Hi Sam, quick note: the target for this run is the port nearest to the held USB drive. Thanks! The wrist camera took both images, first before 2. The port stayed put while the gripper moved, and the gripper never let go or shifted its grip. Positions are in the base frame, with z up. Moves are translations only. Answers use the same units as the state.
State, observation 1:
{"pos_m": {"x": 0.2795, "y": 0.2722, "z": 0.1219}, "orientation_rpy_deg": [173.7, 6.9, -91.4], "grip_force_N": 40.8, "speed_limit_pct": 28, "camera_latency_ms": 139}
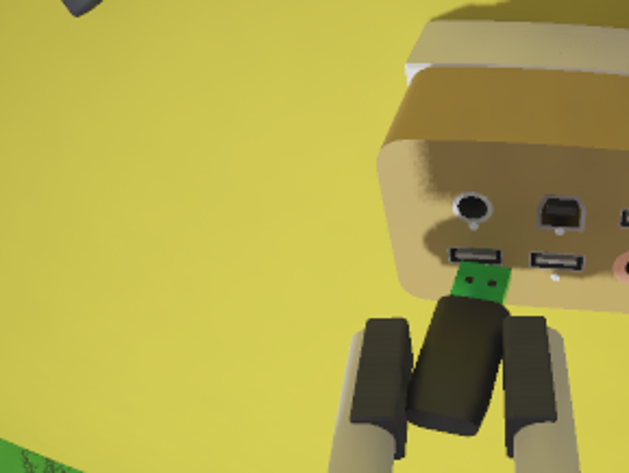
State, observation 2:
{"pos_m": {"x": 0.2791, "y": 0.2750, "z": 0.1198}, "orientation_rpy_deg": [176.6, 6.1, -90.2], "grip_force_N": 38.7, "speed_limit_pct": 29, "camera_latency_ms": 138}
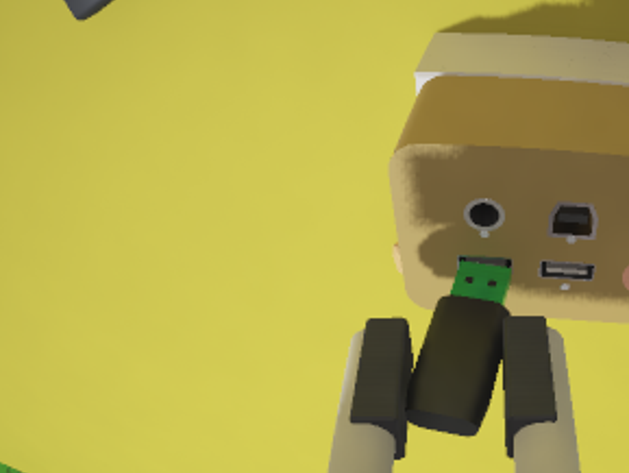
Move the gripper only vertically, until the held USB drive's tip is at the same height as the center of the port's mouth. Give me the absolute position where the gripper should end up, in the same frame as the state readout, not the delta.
{"x": 0.2791, "y": 0.2750, "z": 0.1188}
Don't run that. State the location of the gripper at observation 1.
{"x": 0.2795, "y": 0.2722, "z": 0.1219}
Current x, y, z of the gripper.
{"x": 0.2791, "y": 0.2750, "z": 0.1198}
